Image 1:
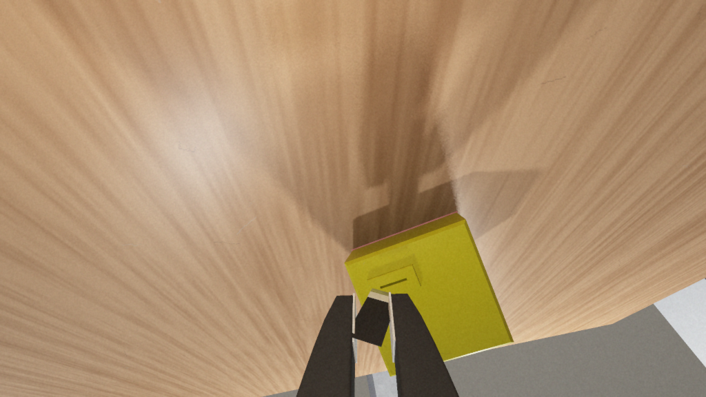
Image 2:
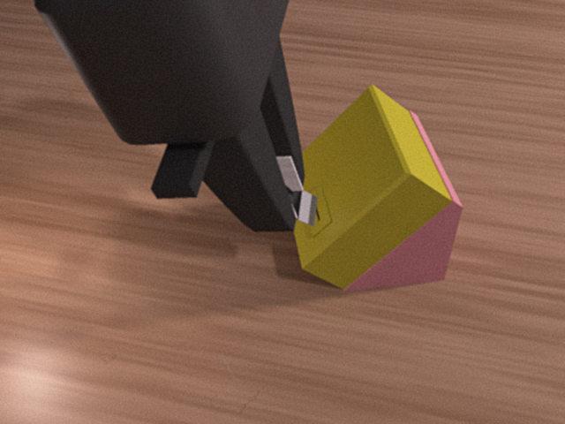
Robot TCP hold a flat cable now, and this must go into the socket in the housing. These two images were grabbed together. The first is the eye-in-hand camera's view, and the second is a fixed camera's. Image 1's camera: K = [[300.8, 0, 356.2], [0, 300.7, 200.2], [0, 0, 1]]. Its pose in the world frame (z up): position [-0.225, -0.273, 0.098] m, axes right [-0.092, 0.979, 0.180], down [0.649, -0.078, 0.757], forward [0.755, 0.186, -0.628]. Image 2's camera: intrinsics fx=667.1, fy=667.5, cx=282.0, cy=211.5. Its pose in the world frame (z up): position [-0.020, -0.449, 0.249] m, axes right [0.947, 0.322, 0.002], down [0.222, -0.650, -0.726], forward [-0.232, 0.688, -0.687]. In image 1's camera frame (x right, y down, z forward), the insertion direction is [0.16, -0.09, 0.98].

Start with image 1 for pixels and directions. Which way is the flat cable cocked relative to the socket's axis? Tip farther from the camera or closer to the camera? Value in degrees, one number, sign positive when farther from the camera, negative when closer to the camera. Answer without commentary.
-4
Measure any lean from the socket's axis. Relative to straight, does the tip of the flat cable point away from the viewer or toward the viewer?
toward
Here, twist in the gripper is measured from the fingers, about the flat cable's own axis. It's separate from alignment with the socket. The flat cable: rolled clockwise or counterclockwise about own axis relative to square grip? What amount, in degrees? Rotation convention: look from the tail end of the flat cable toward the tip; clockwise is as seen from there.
clockwise, 12°
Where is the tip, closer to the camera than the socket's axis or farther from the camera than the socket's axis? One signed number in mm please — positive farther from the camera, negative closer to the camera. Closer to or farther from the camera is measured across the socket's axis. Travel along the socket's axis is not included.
4.1
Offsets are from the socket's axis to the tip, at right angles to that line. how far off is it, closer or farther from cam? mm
farther, 4.1 mm
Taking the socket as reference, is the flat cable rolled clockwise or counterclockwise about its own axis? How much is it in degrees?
clockwise, 32°
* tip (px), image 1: (385, 292)
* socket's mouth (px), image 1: (393, 283)
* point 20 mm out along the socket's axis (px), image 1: (392, 299)
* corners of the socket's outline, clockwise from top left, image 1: (380, 286), (406, 278), (407, 280), (381, 289)
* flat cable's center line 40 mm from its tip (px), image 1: (365, 335)
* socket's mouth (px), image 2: (316, 209)
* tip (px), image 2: (315, 211)
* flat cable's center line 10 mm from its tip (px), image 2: (300, 204)
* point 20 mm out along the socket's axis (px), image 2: (284, 191)
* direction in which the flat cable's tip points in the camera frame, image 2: [0.72, 0.31, 0.62]
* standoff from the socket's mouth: 3.3 mm
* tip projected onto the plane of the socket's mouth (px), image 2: (320, 214)
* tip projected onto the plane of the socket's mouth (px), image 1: (385, 289)
